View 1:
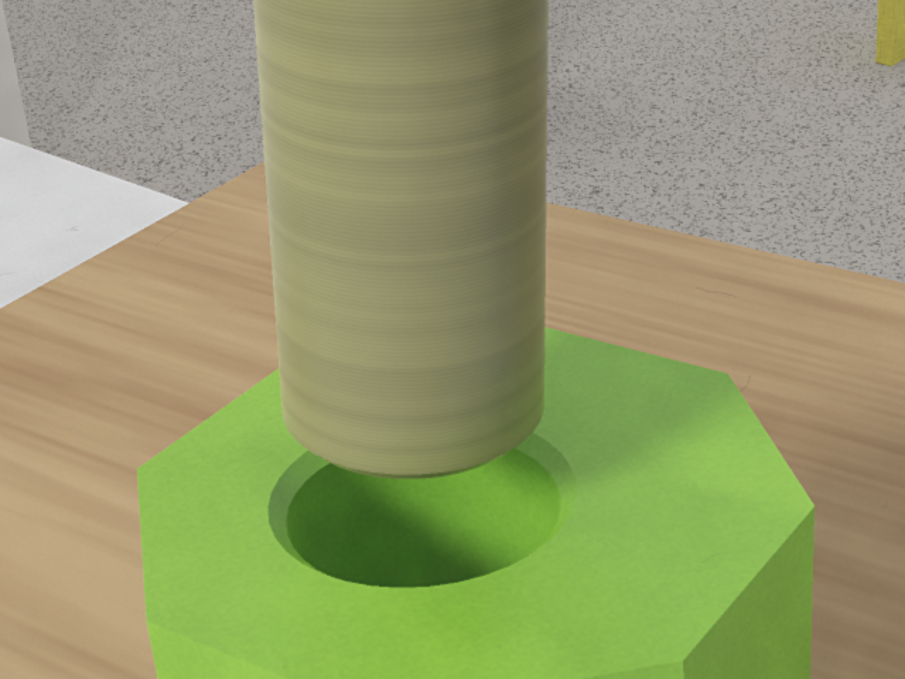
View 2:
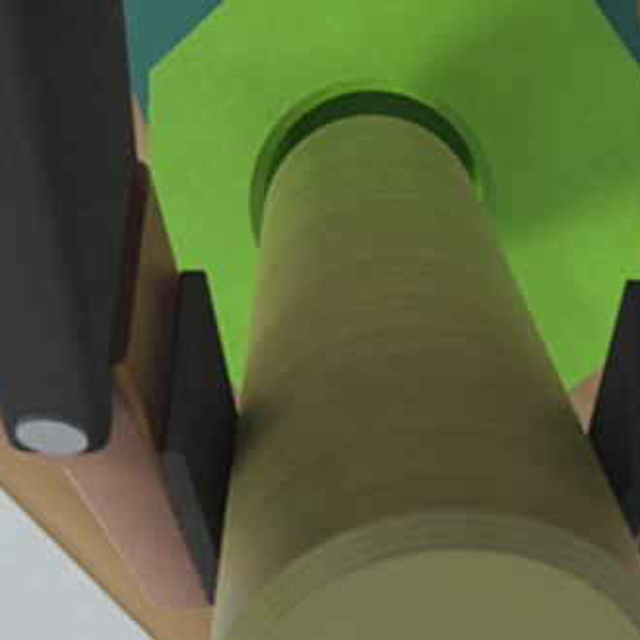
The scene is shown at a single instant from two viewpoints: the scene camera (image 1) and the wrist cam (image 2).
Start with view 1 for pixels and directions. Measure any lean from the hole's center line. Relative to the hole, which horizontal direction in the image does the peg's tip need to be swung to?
Right
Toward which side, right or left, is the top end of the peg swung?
right
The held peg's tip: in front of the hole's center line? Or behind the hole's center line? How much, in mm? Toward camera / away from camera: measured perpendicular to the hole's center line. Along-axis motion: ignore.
behind, 0.2 mm
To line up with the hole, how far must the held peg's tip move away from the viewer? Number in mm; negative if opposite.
-0.2
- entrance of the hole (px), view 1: [421, 494]
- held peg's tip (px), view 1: [413, 415]
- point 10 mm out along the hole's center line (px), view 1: [414, 424]
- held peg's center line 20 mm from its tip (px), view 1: [409, 265]
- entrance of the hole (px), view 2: [372, 208]
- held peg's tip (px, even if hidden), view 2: [371, 224]
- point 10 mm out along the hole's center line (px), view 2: [371, 224]
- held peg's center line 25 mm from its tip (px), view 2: [378, 273]
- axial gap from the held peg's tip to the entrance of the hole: 11.1 mm
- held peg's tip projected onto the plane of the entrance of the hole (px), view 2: [372, 206]
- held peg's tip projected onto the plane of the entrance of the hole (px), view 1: [421, 493]
